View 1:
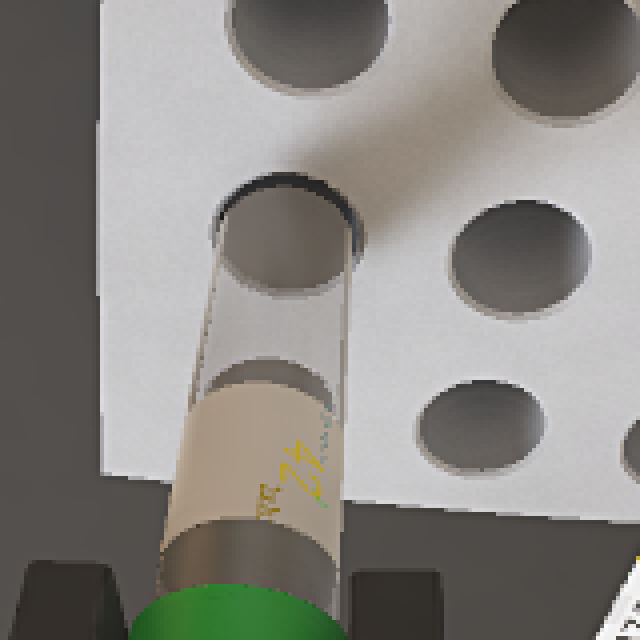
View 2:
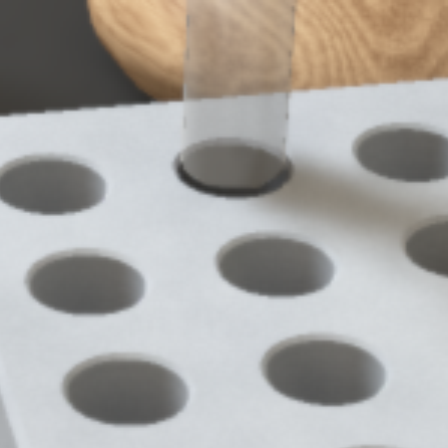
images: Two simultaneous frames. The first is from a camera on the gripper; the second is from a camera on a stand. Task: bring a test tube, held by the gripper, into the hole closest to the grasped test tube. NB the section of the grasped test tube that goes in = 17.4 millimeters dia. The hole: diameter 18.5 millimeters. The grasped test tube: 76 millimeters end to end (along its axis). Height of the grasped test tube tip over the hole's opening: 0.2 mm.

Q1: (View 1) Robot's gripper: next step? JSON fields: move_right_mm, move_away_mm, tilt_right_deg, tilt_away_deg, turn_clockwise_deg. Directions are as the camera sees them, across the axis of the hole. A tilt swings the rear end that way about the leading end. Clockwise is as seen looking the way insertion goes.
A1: {"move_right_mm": 0.2, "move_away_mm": -0.1, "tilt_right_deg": 0, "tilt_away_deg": 0, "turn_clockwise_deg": 0}
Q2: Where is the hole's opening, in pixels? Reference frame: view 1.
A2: (287, 237)
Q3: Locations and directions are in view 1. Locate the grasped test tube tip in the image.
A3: (286, 238)
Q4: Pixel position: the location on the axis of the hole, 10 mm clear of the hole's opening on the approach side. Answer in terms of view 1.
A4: (282, 284)
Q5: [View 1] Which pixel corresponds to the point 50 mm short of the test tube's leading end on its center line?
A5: (253, 529)
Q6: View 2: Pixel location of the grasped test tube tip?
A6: (232, 166)
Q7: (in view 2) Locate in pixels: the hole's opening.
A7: (233, 167)
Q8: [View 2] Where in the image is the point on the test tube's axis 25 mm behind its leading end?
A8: (240, 28)
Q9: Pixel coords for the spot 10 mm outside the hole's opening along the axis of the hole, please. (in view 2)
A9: (236, 113)
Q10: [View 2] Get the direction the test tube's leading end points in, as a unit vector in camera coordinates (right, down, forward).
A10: [-0.01, 0.73, 0.68]
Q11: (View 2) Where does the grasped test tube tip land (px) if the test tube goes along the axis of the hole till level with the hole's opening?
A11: (232, 167)
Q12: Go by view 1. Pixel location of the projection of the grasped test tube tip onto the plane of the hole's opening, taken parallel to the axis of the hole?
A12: (286, 237)
